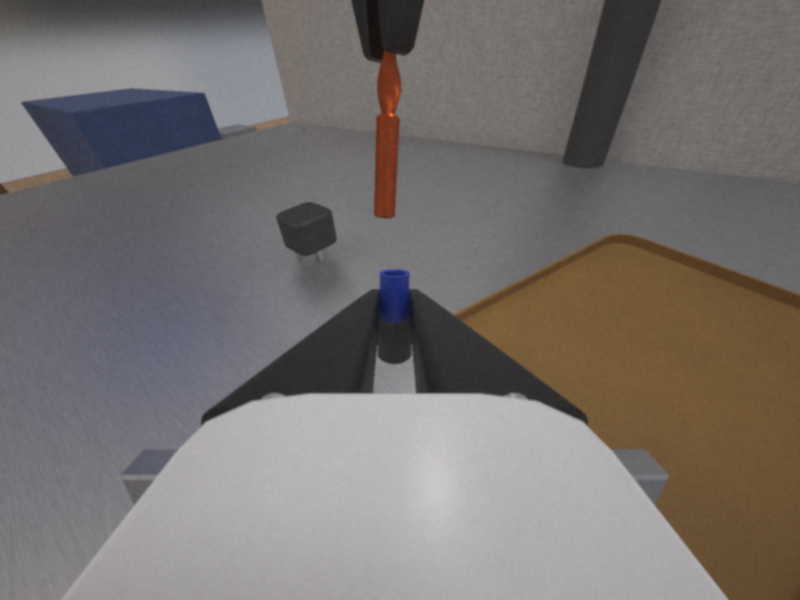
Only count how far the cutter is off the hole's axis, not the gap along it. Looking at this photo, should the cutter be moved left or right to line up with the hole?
It should be moved right.
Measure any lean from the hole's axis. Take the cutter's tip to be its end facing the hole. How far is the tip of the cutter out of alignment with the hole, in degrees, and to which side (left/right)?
3 degrees, left
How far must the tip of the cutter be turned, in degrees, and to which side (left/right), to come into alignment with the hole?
3 degrees, right
